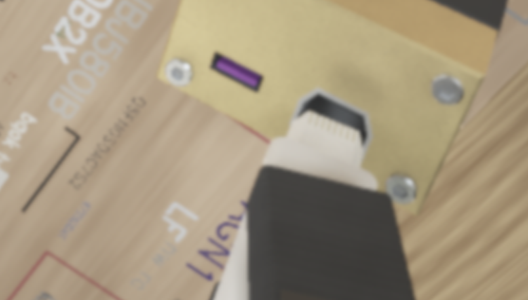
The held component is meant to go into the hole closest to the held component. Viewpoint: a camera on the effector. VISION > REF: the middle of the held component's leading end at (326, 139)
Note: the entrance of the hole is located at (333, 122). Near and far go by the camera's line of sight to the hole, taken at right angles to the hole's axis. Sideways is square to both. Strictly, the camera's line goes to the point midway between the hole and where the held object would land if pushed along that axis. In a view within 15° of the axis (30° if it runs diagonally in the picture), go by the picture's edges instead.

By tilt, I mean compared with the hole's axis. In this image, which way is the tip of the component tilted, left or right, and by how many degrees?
Left, 8.8 degrees
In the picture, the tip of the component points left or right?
left
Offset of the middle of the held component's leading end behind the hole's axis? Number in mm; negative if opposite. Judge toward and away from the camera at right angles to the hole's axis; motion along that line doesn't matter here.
-3.4
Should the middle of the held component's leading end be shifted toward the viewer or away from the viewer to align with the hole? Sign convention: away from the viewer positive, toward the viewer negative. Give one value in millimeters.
3.4
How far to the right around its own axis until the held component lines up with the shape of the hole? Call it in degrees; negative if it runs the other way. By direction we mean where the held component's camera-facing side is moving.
0.0
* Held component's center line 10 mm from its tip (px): (318, 170)
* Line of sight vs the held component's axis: 36.0°
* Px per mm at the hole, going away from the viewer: 4.0
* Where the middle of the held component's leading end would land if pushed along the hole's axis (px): (341, 111)
